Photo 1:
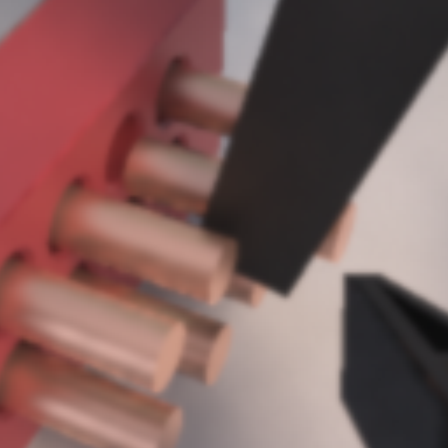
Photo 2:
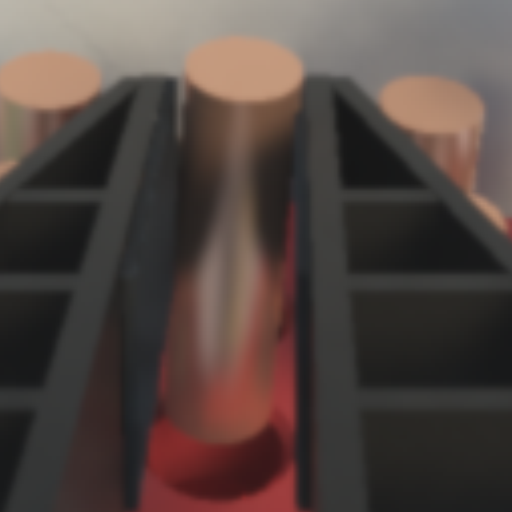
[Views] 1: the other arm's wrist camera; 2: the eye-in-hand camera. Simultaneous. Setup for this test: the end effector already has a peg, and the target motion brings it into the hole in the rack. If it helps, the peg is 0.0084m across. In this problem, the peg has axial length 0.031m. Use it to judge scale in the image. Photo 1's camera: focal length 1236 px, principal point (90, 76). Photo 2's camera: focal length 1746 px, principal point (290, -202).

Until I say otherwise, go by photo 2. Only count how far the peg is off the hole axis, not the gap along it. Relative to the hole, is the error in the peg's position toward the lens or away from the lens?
Away from the lens
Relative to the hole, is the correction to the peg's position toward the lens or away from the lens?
Toward the lens
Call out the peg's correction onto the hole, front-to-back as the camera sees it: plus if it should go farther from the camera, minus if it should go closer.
-2.0 mm
